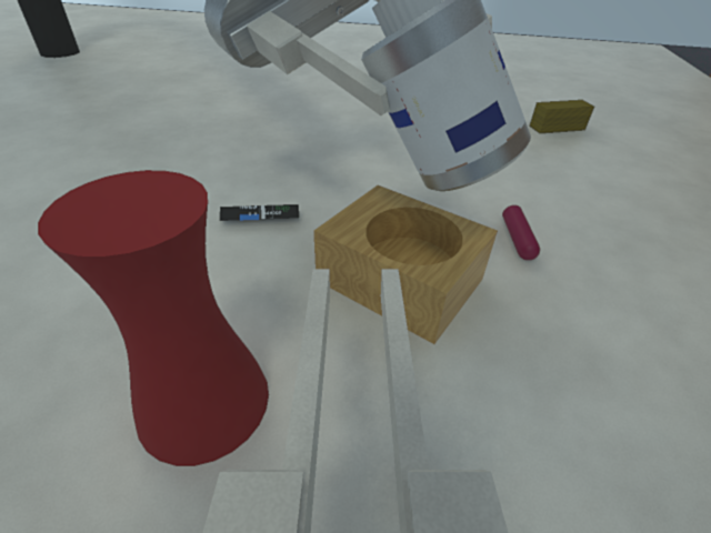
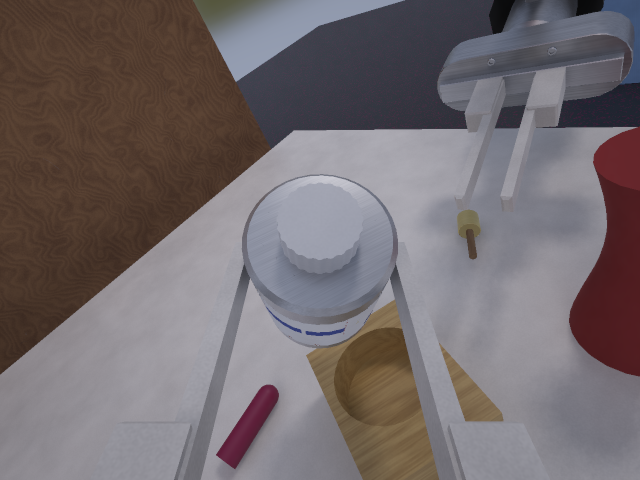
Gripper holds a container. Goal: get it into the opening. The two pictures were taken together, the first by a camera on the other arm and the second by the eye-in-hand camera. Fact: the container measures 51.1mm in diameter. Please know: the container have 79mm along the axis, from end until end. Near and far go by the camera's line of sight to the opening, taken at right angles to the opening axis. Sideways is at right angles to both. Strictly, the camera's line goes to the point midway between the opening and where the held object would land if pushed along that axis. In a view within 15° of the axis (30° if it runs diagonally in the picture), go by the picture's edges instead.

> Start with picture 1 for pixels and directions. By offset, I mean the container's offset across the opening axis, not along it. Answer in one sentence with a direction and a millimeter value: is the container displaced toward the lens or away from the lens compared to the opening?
It is displaced 1.3 mm toward the lens.
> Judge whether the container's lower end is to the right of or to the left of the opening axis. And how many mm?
Right, 24.1 mm
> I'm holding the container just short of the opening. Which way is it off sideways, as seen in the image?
Right.
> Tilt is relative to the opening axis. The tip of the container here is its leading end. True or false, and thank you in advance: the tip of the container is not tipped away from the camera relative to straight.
True
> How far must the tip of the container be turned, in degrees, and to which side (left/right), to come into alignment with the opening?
34 degrees, left
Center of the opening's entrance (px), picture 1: (413, 233)
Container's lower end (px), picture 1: (476, 163)
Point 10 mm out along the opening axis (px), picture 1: (416, 218)
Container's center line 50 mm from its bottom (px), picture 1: (431, 60)
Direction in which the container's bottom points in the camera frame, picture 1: [0.50, 0.77, 0.40]
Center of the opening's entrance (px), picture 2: (383, 371)
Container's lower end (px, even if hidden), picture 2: (319, 295)
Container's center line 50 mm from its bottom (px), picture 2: (319, 256)
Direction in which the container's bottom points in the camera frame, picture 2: [0.00, 0.42, 0.91]
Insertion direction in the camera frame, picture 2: [0.38, 0.72, 0.58]
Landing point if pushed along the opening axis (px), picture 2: (351, 348)
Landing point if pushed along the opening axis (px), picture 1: (457, 242)
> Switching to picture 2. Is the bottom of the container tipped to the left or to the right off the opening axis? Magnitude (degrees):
Left, 9°
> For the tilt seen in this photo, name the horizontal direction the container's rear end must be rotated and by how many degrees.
Left, 9°
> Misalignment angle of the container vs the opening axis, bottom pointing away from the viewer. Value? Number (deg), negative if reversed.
33
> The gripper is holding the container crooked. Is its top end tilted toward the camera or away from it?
toward
